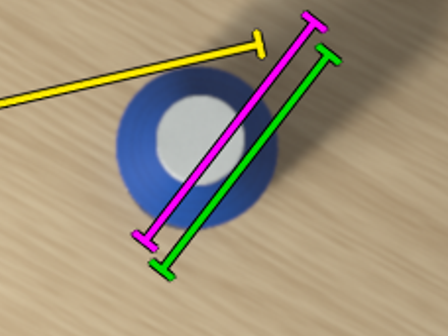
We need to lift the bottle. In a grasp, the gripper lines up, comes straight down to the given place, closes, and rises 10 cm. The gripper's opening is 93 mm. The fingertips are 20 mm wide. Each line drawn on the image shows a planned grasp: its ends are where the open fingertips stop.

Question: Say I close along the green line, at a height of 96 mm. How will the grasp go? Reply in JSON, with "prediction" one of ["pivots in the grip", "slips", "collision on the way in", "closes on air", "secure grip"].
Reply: {"prediction": "slips"}
